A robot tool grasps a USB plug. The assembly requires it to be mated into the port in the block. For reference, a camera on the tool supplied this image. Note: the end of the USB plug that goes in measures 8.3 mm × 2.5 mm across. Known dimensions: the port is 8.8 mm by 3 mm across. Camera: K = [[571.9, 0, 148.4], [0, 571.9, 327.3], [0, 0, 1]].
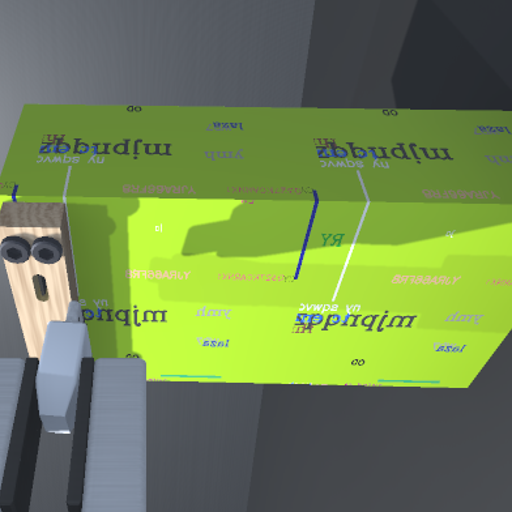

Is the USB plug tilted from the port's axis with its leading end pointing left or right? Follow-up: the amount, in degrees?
Right, 1°

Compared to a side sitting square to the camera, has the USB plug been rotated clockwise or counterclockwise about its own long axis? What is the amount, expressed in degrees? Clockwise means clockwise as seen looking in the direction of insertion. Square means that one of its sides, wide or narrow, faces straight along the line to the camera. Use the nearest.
Counterclockwise, 12°

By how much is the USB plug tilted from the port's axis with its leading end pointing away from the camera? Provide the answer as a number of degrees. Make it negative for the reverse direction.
-8

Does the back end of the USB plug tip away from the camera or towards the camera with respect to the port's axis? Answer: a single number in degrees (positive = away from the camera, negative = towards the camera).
8

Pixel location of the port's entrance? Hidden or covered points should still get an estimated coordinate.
x=40, y=288

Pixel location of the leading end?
x=76, y=311

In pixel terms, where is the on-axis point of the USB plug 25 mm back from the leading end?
x=56, y=415

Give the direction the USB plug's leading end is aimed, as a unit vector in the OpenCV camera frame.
[0.08, -0.83, 0.54]

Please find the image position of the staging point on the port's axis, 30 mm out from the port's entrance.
x=17, y=399

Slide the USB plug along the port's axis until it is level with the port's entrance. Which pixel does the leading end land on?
x=79, y=289

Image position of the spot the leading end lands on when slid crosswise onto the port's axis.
x=36, y=310
